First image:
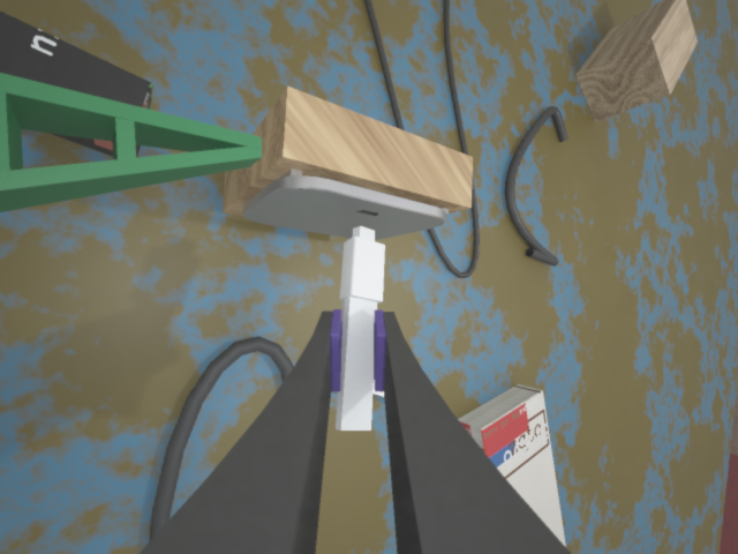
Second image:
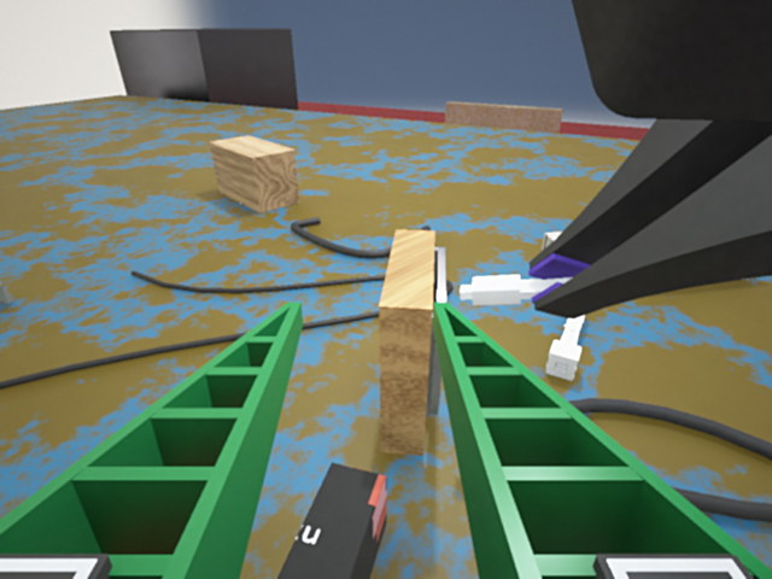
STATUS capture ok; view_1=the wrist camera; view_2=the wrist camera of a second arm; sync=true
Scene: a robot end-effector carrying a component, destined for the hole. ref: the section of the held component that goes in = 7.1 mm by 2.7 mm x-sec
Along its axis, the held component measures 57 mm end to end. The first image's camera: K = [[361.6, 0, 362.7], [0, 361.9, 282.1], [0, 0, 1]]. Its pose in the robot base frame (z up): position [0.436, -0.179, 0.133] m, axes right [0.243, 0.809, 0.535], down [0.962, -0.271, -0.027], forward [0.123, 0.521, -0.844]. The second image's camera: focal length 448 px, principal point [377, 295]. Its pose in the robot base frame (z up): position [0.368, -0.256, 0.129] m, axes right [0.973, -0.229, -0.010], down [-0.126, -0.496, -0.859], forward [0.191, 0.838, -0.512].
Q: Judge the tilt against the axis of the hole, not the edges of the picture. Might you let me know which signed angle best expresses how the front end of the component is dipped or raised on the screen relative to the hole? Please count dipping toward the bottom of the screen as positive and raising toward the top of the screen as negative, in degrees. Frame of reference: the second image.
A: +5°

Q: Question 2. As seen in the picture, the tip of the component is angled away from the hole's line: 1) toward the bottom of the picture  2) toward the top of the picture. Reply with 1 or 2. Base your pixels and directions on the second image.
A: 1

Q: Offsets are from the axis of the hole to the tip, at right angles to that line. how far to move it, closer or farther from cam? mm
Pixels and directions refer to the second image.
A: farther, 3.6 mm

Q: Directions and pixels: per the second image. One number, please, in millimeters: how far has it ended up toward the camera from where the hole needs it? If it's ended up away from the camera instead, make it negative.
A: +3.6 mm

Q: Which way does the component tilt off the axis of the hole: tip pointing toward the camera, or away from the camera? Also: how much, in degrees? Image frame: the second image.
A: away, 11°

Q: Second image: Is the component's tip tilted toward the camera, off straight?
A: No.

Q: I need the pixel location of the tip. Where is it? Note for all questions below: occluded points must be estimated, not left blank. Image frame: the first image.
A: [365, 229]

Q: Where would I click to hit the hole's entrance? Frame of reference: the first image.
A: [368, 212]

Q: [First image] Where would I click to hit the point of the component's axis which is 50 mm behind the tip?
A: [355, 400]

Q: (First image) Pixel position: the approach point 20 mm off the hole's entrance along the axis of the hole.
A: [365, 275]

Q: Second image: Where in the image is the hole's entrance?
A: [444, 293]

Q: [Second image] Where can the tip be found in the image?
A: [460, 291]

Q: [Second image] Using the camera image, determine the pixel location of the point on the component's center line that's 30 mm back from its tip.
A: [541, 288]

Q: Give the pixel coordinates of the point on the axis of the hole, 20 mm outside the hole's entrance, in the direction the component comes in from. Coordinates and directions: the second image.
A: [494, 296]

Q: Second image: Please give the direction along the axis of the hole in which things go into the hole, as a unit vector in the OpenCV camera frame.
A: [-0.99, -0.05, 0.11]

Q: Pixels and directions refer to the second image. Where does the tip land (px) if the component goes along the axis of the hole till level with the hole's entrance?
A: [444, 291]

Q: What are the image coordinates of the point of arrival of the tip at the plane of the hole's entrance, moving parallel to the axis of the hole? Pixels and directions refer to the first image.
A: [366, 209]
